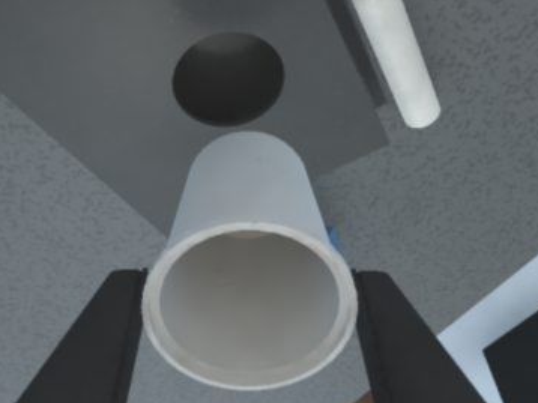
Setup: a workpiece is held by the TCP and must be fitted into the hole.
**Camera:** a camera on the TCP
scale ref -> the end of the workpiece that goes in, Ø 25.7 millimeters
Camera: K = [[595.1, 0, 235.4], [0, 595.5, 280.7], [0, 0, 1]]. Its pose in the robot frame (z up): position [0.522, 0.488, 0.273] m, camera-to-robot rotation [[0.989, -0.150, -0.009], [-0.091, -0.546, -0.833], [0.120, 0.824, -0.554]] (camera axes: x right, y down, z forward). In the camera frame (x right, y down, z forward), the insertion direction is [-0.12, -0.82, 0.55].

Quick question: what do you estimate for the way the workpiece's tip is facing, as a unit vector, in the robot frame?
[0.09, -0.35, -0.93]
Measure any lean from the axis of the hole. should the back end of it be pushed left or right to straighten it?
right
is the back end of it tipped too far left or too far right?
left
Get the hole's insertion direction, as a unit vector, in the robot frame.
[0.00, 0.00, -1.00]
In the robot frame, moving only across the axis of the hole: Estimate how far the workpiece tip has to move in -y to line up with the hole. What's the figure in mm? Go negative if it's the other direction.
0.1
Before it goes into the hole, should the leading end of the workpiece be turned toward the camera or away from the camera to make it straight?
toward
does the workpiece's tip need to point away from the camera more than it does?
no
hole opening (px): [228, 83]
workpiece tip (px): [247, 188]
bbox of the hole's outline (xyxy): [172, 32, 284, 127]
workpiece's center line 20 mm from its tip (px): [248, 238]
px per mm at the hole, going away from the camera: 3.4
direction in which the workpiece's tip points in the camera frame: [0.01, -0.59, 0.81]
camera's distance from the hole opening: 15.5 cm
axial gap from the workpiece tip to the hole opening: 35.4 mm
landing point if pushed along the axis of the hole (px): [228, 82]
